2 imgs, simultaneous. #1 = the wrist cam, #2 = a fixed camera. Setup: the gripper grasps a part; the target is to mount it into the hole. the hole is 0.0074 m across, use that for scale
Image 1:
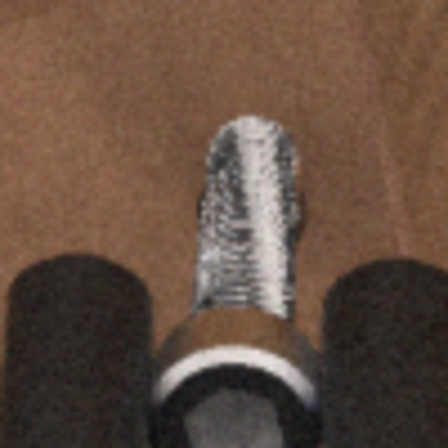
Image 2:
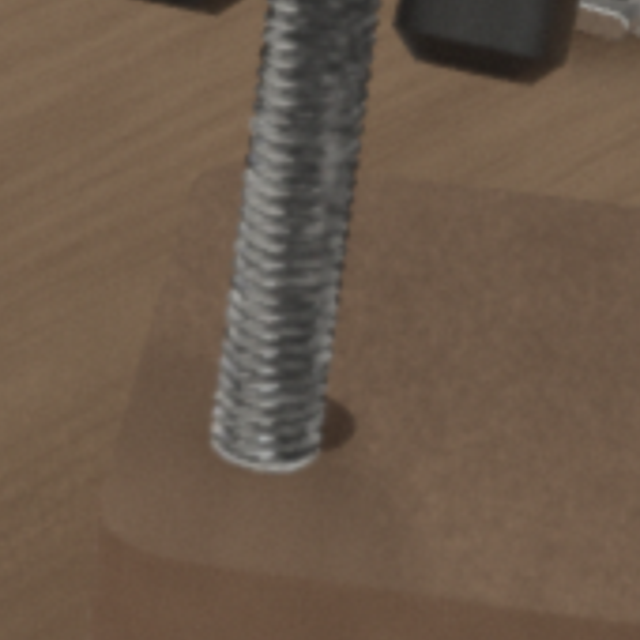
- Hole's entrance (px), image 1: (252, 214)
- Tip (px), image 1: (253, 156)
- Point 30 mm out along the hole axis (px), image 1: (245, 432)
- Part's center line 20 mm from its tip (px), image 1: (243, 295)
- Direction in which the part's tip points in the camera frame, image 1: [0.04, -0.51, 0.86]
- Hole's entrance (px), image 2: (290, 419)
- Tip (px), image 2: (263, 448)
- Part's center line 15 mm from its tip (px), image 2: (297, 199)
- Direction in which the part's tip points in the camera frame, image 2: [-0.09, 0.88, 0.46]
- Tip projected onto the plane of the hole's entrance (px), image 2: (263, 452)
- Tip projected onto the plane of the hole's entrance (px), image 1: (253, 155)
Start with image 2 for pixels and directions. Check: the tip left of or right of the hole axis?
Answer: Left
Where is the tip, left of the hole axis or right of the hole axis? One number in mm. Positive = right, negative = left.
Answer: -1.3
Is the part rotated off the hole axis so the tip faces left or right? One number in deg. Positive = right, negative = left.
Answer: -1
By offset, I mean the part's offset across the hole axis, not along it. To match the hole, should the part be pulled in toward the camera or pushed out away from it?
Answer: Pushed out
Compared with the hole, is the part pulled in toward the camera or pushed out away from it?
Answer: Pulled in
